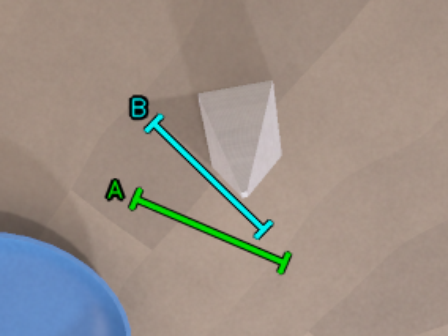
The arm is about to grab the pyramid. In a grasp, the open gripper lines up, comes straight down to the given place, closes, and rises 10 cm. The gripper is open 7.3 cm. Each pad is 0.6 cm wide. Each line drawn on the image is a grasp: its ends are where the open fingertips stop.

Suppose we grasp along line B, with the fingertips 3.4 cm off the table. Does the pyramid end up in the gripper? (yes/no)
no
